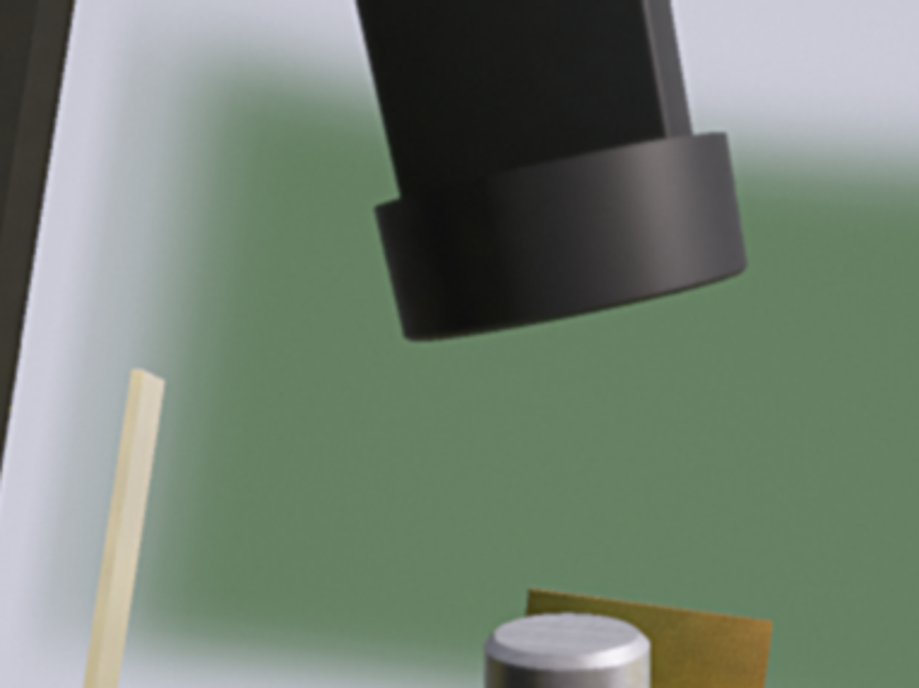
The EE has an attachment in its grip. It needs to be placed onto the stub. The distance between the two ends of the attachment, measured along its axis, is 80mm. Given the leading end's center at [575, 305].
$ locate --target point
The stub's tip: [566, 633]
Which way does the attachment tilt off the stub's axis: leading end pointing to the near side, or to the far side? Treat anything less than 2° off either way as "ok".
ok
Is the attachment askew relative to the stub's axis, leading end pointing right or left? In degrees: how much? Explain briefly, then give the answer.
Leading end at [575, 305]
10 mm back along its center line: [542, 137]
If it were straight, that would be at [574, 134]
The difference has a component of 32.6 px left
At about 16.73 px/mm, that's 32.6 / 16.73 = 1.9 mm
Its tail end leans asin(1.9 / 10) = 11° that way, so its leading end points right
=> Right, 11°
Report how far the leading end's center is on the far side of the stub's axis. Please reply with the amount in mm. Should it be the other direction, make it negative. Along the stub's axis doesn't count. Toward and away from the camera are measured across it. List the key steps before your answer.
Leading end at [575, 305], stub at [566, 633]
Gap along the axis ≈ 20.6 mm
Pushed straight on, it lands at [576, 625]
Its miss has a component of 8.2 px to the far side
Scale that way ≈ 4.33 px/mm
Offset = 8.2 / 4.33 = 1.9 mm
=> 1.9
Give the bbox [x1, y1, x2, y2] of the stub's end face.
[494, 614, 638, 654]
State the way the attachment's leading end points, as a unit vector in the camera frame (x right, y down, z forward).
[0.20, 0.94, 0.26]
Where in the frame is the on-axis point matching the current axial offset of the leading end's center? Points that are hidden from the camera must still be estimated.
[564, 306]
